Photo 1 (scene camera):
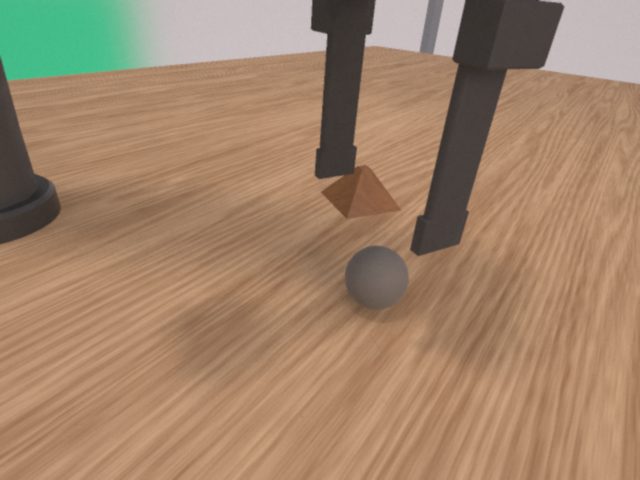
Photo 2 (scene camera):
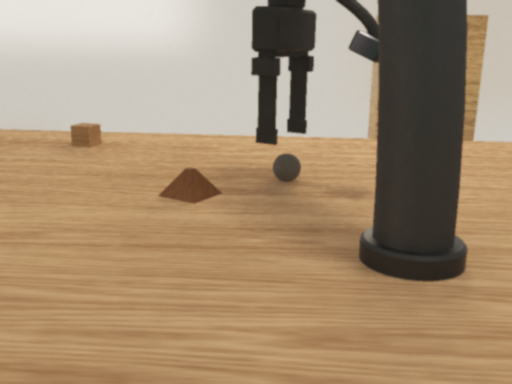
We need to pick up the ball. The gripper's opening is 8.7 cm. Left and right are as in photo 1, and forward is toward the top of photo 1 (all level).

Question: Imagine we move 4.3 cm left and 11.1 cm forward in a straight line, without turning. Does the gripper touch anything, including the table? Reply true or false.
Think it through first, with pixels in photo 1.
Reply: Path of the gripper's tip: [377, 205] to [306, 139]
Height above the table: 6.0 cm to 6.0 cm
Nothing is in the way.
Answer: false
